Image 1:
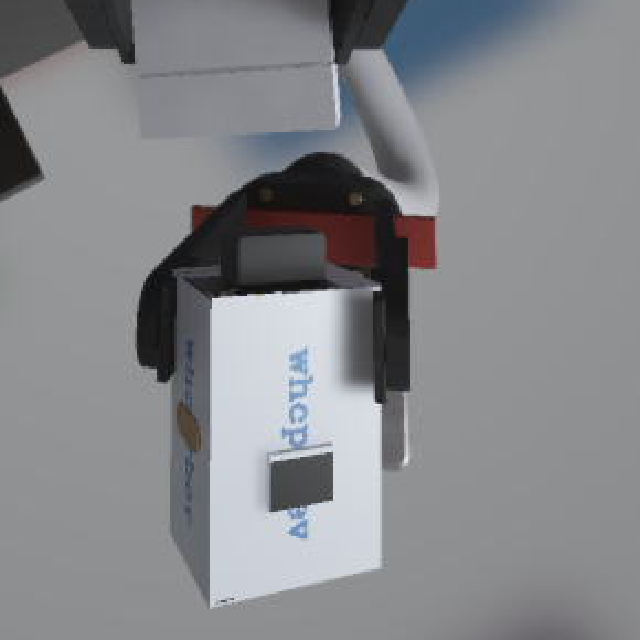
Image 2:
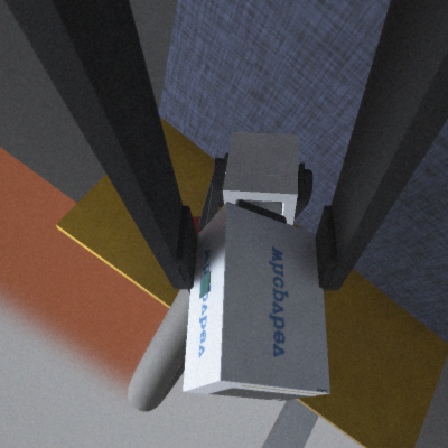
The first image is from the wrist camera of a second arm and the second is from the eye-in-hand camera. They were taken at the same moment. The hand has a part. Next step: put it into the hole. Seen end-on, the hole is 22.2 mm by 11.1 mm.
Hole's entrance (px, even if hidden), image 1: [246, 126]
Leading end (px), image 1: [273, 231]
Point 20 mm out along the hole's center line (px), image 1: [254, 234]
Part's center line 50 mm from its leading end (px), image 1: [271, 471]
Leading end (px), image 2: [256, 214]
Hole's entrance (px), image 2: [259, 209]
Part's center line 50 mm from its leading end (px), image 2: [255, 342]
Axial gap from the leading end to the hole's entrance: 26.5 mm
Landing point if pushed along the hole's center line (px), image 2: [261, 166]
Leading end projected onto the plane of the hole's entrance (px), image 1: [263, 112]
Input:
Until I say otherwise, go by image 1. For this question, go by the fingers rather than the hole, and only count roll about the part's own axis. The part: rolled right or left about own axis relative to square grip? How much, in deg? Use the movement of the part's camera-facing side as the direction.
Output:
Right, 32°
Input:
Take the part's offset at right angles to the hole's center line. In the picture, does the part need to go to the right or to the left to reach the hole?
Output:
It needs to go to the left.
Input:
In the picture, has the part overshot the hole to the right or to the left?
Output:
It has overshot to the right.
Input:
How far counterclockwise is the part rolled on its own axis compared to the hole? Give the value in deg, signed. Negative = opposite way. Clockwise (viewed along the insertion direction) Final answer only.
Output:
-32
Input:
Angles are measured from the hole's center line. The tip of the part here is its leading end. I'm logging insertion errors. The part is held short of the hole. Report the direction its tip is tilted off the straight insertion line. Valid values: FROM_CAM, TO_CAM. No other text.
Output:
FROM_CAM
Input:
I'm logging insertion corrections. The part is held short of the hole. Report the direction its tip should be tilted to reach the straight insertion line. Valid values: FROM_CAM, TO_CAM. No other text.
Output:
TO_CAM
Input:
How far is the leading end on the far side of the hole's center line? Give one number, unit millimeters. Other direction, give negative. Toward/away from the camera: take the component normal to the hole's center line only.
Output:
+27.1
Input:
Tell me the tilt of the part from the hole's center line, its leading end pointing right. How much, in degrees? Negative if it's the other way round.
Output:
+5
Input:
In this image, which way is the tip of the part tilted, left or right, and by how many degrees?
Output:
Right, 5 degrees
